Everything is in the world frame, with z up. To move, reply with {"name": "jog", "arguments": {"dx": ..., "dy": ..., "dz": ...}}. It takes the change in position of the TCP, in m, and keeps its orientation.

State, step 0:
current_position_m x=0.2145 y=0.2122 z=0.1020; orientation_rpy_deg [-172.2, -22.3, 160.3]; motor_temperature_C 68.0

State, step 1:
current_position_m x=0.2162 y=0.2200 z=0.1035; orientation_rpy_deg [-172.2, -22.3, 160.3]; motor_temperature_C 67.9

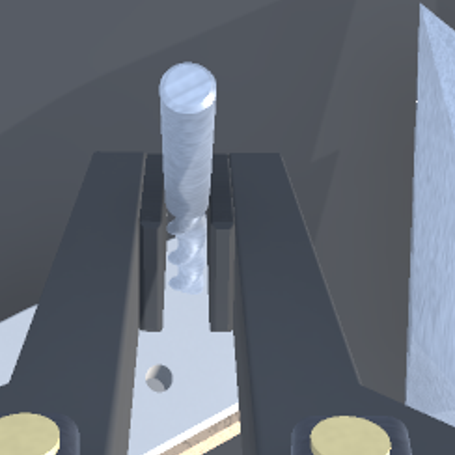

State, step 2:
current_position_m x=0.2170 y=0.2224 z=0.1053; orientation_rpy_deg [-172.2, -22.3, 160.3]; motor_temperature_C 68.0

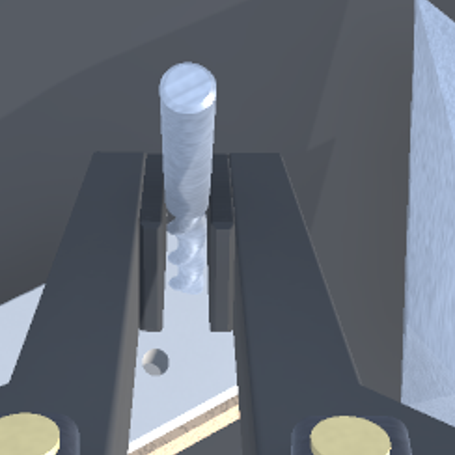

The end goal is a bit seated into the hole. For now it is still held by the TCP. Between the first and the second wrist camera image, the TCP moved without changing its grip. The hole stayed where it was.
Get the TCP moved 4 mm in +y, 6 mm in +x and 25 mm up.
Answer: {"name": "jog", "arguments": {"dx": 0.0060, "dy": 0.0040, "dz": 0.0250}}
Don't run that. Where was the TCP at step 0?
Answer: x=0.2145 y=0.2122 z=0.1020
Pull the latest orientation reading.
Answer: [-172.2, -22.3, 160.3]
